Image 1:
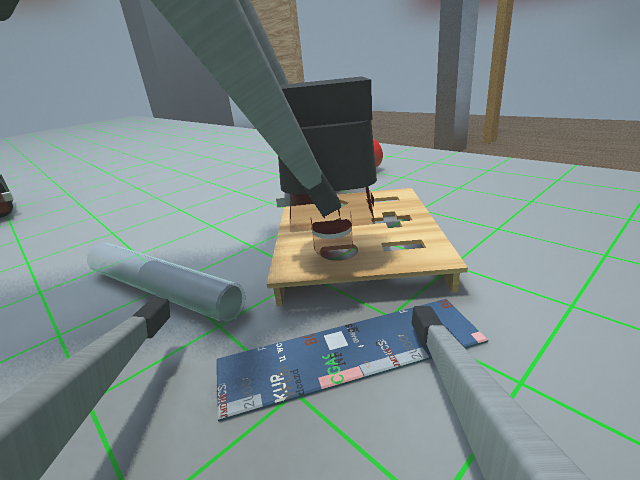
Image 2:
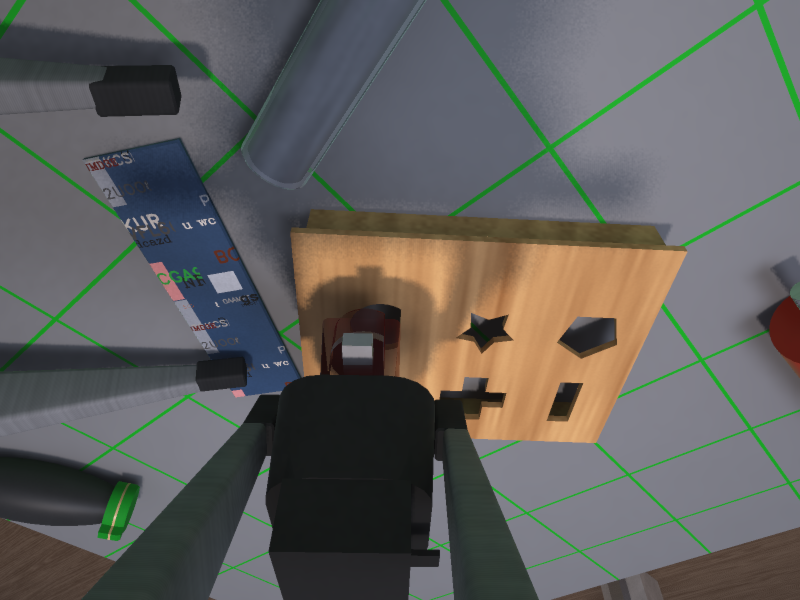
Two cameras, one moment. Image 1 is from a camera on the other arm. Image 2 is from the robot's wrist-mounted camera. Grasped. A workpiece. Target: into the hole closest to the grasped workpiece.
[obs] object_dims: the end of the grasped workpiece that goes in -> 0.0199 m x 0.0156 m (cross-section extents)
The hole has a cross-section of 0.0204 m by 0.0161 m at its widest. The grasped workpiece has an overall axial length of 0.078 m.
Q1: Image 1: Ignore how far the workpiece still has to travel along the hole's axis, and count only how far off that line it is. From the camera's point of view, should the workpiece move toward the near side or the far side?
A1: Toward the far side.
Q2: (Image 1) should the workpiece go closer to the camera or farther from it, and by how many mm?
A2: farther from the camera, 4 mm
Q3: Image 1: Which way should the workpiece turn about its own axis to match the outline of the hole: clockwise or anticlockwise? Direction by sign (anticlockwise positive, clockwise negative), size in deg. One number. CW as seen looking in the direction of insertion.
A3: -2
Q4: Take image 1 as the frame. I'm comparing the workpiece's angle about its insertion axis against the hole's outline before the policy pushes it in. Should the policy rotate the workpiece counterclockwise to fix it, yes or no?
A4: No.
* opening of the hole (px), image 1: (338, 250)
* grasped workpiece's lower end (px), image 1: (333, 247)
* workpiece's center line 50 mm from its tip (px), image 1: (325, 149)
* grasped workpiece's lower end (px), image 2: (366, 331)
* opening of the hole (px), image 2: (381, 327)
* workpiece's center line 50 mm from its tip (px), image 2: (355, 475)
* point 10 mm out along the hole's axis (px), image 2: (380, 350)
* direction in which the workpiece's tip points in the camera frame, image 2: [0.00, -0.66, 0.75]
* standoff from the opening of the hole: 4 mm
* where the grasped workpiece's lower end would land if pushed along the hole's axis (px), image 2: (367, 321)
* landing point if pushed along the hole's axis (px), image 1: (334, 255)
